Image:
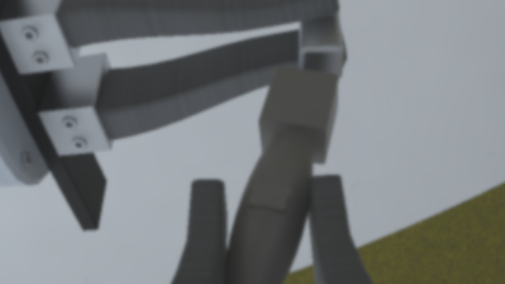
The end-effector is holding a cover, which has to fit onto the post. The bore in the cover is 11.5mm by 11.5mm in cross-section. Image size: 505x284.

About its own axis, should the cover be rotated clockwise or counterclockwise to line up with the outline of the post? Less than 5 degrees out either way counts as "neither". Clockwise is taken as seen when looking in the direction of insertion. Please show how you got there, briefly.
Across its leading end, its midline runs from x=276, y=84 to x=338, y=93
Matched to the post, that would run from x=276, y=83 to x=338, y=93
So it's rolled about 1° counterclockwise
Answer: neither
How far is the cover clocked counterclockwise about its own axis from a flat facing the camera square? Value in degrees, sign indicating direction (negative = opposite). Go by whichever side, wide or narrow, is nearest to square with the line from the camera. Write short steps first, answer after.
Across its leading end, its midline runs from x=276, y=84 to x=338, y=93
Square to the camera, that would run from x=276, y=81 to x=337, y=96
So it's rolled about 10° counterclockwise
Answer: 10
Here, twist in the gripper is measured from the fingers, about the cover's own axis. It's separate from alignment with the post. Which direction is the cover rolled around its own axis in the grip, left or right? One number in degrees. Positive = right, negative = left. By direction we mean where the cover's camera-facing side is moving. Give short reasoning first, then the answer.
Across its leading end, its midline runs from x=276, y=84 to x=338, y=93
Square in the fingers, that would run from x=276, y=83 to x=338, y=94
So it's rolled about 2° left
Answer: -2
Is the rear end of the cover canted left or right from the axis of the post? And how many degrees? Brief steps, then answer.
Leading end at x=307, y=88
50 mm back along its center line: x=253, y=278
If it were straight, that would be at x=310, y=258
The difference has a component of 60.5 px left
At about 5.28 px/mm, that's 60.5 / 5.28 = 11.5 mm
Its rear end leans asin(11.5 / 50) = 13° that way, so its leading end points right
Answer: left, 13 degrees
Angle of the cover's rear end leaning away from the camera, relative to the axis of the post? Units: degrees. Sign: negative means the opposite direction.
11
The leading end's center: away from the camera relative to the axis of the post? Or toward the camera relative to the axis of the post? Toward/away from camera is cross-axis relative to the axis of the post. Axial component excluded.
away
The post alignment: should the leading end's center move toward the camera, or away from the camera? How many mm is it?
toward, 1.9 mm
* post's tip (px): x=321, y=65
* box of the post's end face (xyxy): [303, 51, 340, 79]
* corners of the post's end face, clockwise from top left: x=304, y=51, x=340, y=51, x=338, y=79, x=303, y=79
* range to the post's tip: 17.0 cm
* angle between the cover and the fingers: 22 degrees
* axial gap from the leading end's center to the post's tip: 6.3 mm
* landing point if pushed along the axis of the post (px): x=306, y=72
